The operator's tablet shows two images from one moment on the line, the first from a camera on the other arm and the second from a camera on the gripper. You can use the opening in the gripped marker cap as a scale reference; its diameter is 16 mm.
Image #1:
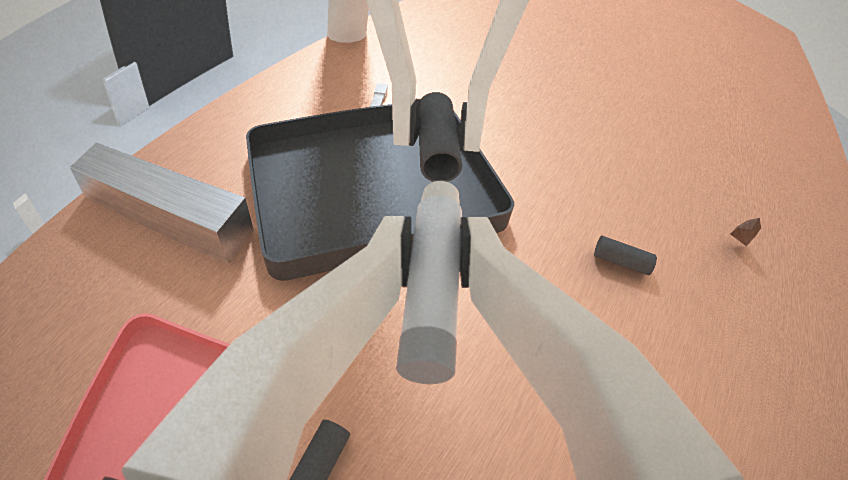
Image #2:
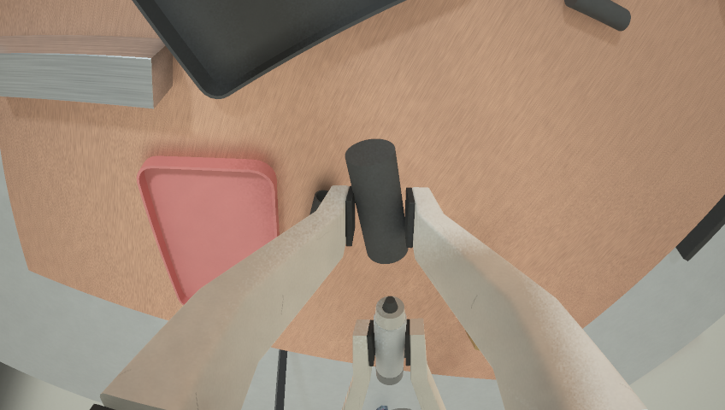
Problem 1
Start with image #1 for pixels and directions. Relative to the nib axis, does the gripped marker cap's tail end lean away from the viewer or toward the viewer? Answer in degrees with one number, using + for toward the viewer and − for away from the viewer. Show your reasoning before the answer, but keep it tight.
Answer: Leading end at (441, 167)
50 mm back along its center line: (435, 108)
If it were straight, that would be at (446, 107)
The difference has a component of 1.2 px away from the viewer
At about 1.57 px/mm, that's 1.2 / 1.57 = 0.8 mm
Its tail end leans asin(0.8 / 50) = 1° that way, so its leading end points toward the viewer
So: -1
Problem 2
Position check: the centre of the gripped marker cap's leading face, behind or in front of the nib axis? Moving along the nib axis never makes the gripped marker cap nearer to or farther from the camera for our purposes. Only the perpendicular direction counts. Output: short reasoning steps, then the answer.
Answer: Image #1: leading end at (441, 167), nib at (441, 184)
Image #2: leading end at (387, 248), nib at (390, 299)
Let g be the gap along the axis, d the offset away from image #1's camera, and s the offset to the right in image #1
s ≈ -0.8 mm
In image #1 it looks 7.4 mm out along the axis: 0.67 g - 0.75 d = 7.4
In image #2 it looks 22.9 mm out along the axis: 0.59 g + 0.8 d + 0.03 s = 22.9
Solving: g = 23.6 mm, d = 11.2 mm
So: behind
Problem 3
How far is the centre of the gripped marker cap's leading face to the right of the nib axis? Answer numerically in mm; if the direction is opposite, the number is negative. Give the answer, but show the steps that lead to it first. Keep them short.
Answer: Leading end at (441, 167), nib at (441, 184)
Gap along the axis ≈ 23.6 mm
Pushed straight on, it lands at (438, 203)
Its miss has a component of 2.0 px to the left
Scale that way ≈ 2.48 px/mm
Offset = 2.0 / 2.48 = 0.8 mm
So: -0.8
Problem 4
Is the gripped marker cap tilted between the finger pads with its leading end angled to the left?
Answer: no
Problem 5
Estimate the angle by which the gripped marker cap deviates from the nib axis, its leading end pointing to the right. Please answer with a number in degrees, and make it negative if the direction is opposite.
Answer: 7
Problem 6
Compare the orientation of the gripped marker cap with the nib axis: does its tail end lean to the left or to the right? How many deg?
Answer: 7° left
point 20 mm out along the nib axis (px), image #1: (444, 153)
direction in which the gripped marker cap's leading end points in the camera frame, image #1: [0.05, 0.74, -0.68]
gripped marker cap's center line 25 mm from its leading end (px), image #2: (379, 206)
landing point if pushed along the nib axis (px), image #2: (387, 281)
